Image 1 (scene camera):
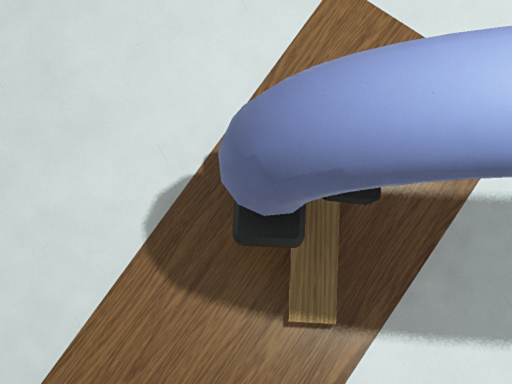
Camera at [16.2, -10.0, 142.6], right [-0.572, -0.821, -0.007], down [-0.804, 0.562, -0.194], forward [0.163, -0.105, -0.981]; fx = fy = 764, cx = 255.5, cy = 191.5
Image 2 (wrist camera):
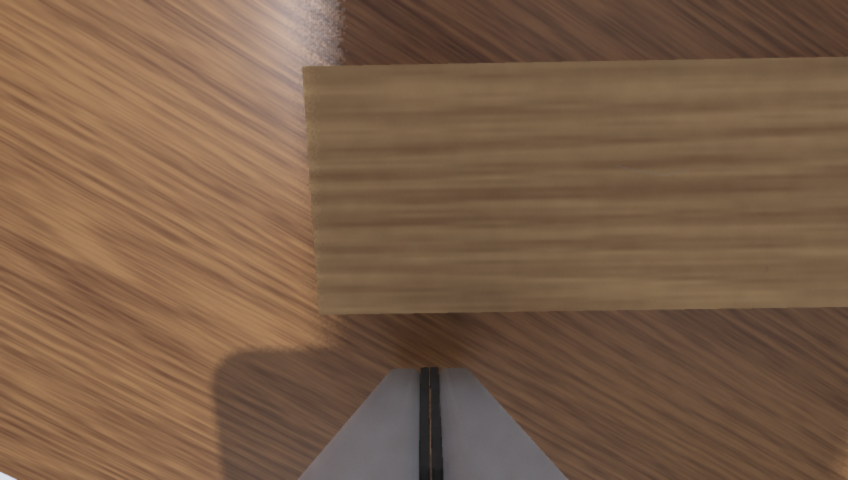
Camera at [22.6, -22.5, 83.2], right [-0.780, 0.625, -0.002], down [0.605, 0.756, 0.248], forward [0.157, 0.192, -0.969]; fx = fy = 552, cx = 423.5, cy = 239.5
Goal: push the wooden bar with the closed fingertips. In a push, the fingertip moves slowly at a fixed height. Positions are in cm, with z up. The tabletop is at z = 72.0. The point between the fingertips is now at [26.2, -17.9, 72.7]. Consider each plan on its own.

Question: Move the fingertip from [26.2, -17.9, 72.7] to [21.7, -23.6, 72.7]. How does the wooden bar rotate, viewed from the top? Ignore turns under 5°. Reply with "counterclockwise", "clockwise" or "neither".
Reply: clockwise

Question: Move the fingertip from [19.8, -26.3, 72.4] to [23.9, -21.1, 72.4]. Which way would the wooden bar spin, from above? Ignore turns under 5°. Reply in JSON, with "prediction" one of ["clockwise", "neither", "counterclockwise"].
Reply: {"prediction": "counterclockwise"}

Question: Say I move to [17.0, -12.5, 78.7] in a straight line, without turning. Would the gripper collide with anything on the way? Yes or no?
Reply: No

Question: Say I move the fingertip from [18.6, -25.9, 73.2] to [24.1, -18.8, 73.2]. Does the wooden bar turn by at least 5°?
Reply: Yes

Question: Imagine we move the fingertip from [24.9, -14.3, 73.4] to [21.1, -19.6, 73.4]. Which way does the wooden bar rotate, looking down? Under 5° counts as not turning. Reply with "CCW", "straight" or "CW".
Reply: CW

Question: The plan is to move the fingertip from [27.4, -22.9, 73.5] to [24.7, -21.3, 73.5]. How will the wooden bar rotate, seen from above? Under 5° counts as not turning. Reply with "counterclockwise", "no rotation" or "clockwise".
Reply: no rotation

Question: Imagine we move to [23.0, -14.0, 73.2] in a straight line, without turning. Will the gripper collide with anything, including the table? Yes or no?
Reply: No

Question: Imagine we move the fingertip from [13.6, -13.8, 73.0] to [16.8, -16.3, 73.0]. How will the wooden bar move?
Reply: It slides along with almost no turn.

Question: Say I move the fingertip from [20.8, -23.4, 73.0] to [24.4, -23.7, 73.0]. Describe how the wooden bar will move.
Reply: It slides, and turns counterclockwise by about 10° (seen from above).

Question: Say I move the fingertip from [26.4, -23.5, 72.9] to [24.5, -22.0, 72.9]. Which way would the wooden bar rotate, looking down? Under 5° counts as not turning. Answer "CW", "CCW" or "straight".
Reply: straight

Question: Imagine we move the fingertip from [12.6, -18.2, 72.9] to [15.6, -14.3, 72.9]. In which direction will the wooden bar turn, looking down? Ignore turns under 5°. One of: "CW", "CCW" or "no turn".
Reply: CW

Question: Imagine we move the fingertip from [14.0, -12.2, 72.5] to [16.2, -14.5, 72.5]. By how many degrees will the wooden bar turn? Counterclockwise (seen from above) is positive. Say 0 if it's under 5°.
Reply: 0

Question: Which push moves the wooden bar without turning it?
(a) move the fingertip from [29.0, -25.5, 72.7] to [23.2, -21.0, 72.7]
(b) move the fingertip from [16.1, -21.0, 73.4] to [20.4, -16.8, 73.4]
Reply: (a)

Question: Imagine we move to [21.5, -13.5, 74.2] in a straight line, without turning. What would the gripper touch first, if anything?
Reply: Nothing
